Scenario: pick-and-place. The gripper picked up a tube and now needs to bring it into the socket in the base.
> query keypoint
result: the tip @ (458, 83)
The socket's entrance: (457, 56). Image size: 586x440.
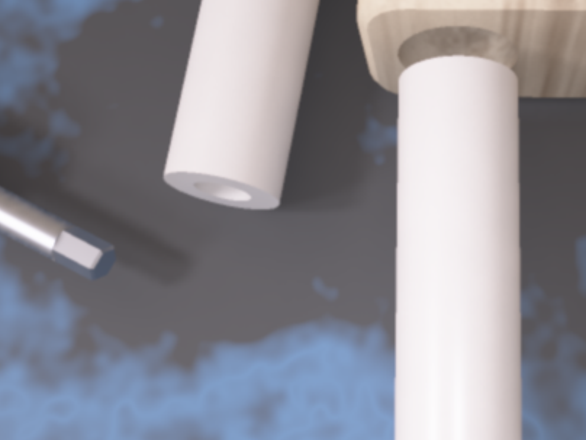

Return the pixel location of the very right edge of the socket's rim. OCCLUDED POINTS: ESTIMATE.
(518, 56)
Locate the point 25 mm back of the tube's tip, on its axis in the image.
(458, 197)
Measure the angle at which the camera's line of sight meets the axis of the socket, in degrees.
64
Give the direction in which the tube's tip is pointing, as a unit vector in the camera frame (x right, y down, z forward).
[0.00, -0.99, 0.14]
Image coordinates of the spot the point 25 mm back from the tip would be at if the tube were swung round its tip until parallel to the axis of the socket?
(457, 197)
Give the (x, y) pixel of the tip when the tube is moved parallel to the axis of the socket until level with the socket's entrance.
(458, 56)
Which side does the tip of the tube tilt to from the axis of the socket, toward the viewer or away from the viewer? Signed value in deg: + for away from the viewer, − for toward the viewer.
0
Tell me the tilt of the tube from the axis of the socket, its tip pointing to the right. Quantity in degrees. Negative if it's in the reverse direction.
0
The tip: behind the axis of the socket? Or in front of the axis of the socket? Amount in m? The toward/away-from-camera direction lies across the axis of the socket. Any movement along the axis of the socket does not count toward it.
0.0000 m
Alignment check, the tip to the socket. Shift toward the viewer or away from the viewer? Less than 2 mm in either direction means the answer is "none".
none
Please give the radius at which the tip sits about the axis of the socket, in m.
0.0001
